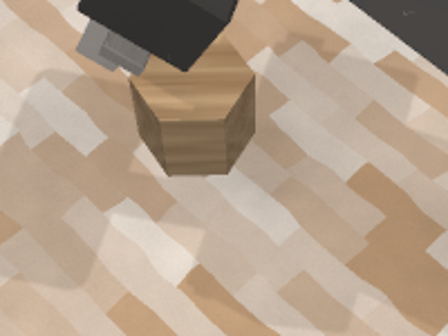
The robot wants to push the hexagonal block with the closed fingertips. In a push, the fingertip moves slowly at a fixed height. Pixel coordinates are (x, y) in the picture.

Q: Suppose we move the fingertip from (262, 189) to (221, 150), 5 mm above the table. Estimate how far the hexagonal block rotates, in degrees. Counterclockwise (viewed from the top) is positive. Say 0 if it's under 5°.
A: 0
